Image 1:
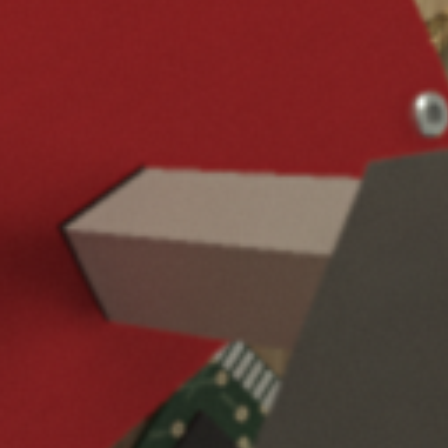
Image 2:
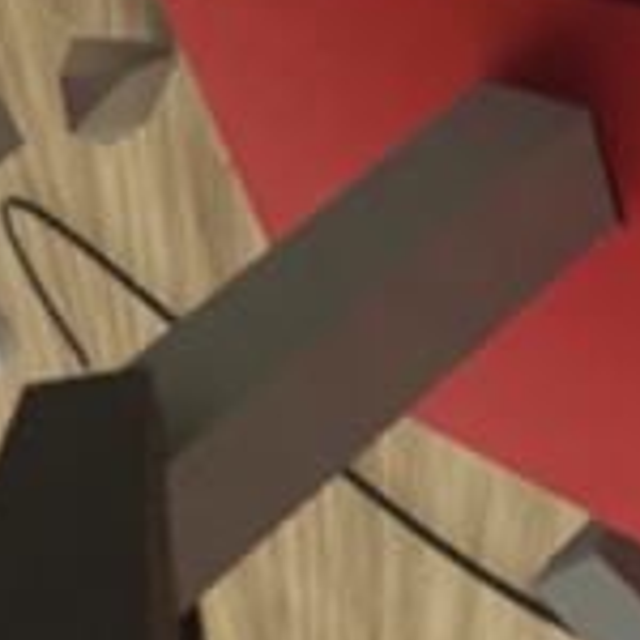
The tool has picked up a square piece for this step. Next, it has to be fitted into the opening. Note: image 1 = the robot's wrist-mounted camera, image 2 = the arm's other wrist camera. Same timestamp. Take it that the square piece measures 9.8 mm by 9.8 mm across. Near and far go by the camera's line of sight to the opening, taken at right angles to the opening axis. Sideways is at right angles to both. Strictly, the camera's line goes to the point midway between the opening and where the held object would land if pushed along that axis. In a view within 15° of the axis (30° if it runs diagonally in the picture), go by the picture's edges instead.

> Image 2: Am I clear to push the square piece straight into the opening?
Yes. It's lined up and straight, so guide it straight in.
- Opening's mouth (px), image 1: [124, 242]
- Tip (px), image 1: [128, 244]
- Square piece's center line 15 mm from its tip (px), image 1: [231, 254]
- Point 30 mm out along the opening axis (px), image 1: [342, 251]
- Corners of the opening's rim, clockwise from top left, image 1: [55, 225], [143, 163], [189, 258], [106, 323]
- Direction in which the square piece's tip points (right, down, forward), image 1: [-0.75, 0.07, 0.66]
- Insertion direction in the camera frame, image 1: [-0.73, 0.11, 0.67]
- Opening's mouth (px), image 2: [553, 150]
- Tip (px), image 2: [548, 151]
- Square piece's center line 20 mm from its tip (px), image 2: [348, 320]
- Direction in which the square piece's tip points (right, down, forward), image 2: [0.74, -0.55, 0.39]
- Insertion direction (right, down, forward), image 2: [0.73, -0.58, 0.37]
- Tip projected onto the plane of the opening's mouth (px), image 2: [551, 148]
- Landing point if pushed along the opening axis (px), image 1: [126, 243]
